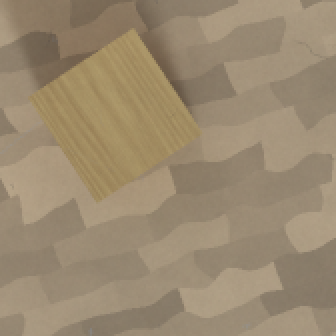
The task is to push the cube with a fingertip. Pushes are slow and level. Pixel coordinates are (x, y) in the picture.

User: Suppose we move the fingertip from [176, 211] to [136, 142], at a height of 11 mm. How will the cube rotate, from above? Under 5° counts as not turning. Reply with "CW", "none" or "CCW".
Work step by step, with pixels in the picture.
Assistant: In the picture, it goes mostly up.
The center of mass is at [118, 114].
The push's line passes through the center of mass.
Pushing up, through the center of mass, slides it with almost no turn.
Answer: none
